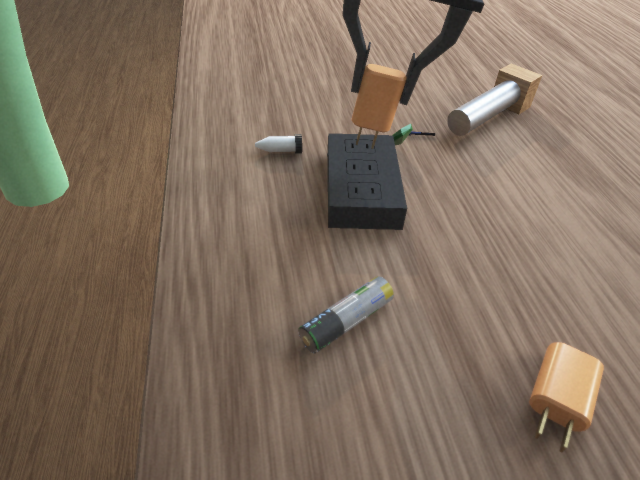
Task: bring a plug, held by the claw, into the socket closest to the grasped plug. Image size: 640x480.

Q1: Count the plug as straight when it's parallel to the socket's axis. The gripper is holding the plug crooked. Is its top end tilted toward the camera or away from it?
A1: away

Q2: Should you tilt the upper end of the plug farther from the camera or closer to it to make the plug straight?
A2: closer

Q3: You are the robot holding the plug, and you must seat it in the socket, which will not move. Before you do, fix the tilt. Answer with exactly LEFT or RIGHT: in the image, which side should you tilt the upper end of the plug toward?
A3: LEFT
